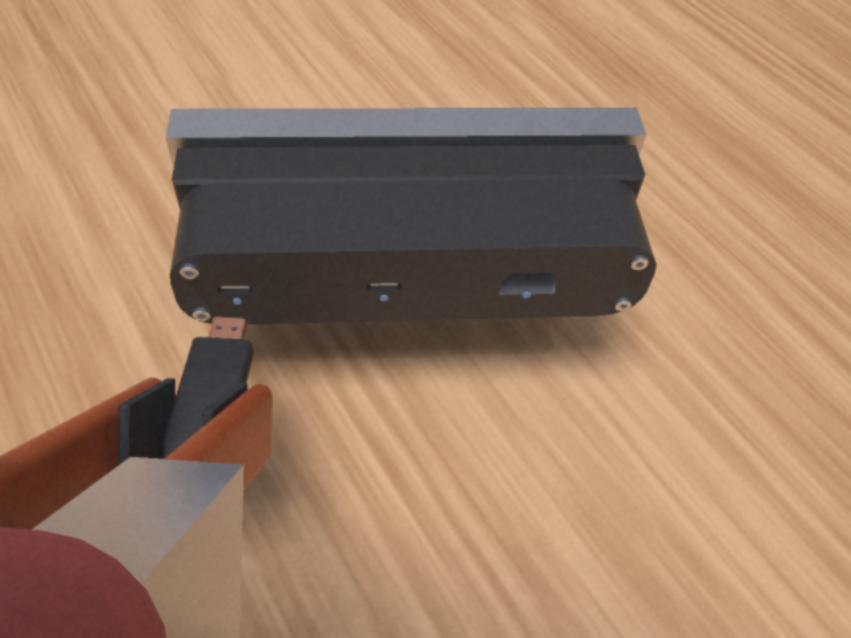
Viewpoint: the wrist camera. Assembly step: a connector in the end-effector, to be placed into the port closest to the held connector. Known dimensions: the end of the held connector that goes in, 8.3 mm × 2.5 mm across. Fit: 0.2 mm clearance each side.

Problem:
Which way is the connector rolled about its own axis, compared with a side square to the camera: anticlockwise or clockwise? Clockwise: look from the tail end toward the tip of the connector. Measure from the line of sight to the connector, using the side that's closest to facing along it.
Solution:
Anticlockwise
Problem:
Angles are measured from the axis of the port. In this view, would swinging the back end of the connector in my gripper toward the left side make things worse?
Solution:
Yes
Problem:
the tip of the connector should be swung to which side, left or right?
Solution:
left
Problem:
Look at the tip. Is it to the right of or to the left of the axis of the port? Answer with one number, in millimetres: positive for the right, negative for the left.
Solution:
0
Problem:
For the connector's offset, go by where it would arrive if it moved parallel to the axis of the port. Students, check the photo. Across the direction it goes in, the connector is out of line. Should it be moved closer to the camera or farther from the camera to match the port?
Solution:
Farther
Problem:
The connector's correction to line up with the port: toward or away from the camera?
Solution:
Away
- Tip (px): (230, 320)
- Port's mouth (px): (234, 289)
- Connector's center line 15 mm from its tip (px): (216, 373)
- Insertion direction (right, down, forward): [-0.07, -0.80, 0.60]
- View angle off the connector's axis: 55.4 degrees
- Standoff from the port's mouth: 10 mm
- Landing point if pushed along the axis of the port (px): (233, 286)
